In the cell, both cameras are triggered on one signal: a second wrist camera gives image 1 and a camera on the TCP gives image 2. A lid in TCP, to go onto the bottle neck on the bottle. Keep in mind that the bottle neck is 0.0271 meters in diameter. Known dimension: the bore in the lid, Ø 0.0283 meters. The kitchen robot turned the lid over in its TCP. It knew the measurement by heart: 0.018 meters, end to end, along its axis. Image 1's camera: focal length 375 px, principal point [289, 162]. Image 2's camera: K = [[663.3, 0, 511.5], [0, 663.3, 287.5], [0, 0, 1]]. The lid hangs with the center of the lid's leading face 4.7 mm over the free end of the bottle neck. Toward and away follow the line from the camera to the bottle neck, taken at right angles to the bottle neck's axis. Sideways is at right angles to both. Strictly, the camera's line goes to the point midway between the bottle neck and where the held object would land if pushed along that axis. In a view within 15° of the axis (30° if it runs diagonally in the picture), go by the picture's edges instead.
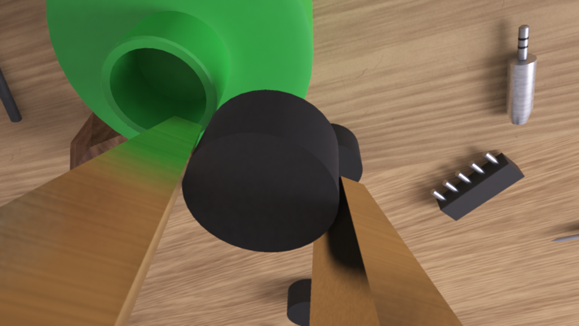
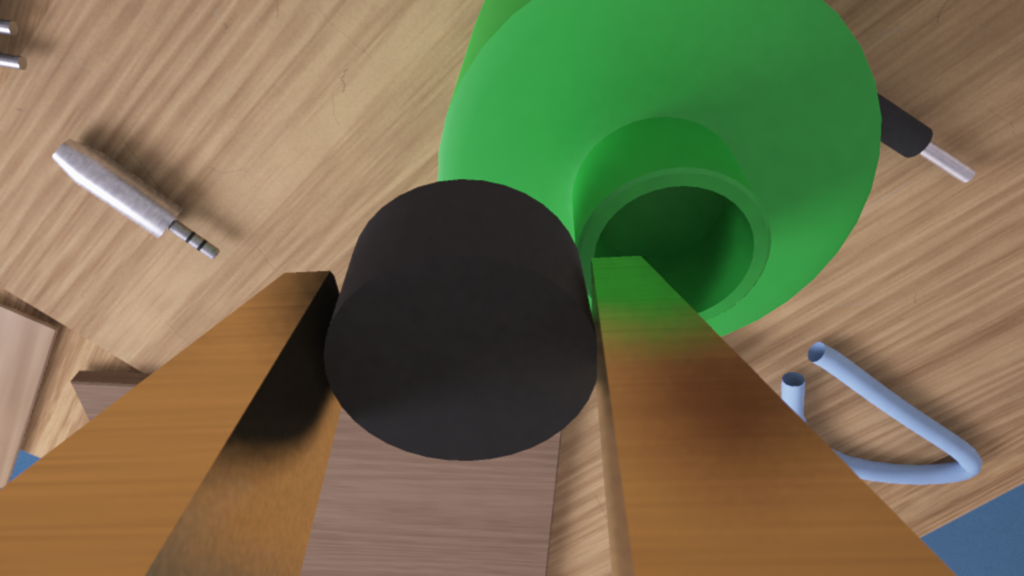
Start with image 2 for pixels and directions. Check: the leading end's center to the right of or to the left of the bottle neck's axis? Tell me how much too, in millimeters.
left, 29 mm
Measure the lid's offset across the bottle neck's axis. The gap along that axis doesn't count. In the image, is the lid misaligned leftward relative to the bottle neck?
Yes
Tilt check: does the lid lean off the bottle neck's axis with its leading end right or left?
left
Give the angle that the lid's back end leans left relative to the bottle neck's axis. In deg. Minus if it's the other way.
-3.5
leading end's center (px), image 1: [271, 150]
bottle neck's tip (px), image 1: [158, 94]
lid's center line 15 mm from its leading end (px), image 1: [261, 191]
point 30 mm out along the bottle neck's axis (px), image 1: [102, 178]
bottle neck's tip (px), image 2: [673, 257]
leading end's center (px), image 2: [467, 282]
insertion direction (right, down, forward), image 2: [0.04, -0.58, 0.81]
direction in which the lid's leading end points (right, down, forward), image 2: [-0.03, -0.58, 0.82]
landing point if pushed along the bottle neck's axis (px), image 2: [470, 263]
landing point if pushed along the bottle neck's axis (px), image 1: [273, 138]
